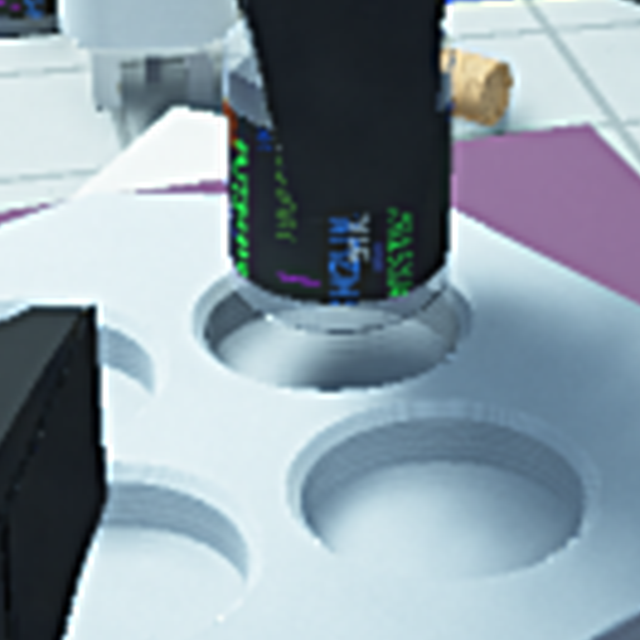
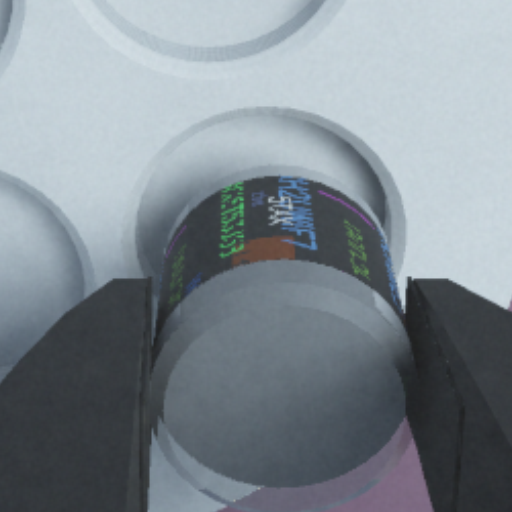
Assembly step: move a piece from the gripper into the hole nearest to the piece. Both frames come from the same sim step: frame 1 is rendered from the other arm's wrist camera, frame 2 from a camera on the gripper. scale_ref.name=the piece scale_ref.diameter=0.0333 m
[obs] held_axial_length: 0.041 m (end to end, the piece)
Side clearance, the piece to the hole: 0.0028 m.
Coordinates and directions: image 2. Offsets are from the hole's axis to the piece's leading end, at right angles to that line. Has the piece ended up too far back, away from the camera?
Yes
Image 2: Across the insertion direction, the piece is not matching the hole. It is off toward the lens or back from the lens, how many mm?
Back from the lens, 1.6 mm.
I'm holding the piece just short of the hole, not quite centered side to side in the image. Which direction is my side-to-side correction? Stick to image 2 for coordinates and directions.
Leftward.
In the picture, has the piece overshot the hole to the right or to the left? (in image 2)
It has overshot to the right.
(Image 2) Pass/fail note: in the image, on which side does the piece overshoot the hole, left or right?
Right
